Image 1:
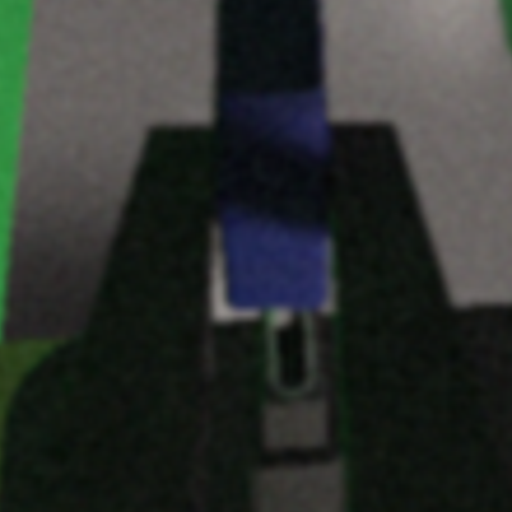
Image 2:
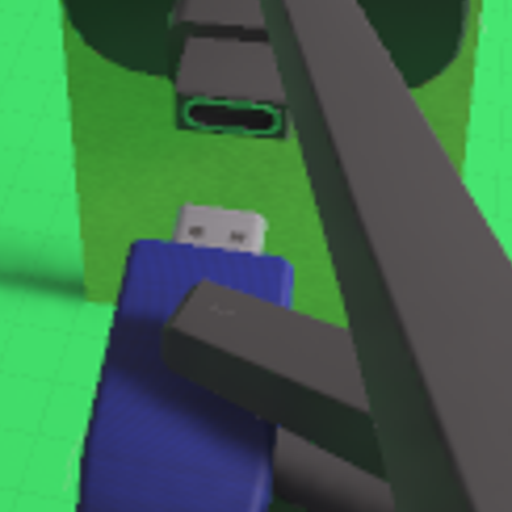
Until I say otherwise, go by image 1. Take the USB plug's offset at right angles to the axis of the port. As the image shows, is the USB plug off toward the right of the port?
No

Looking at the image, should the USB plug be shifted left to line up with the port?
No

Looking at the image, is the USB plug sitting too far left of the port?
Yes
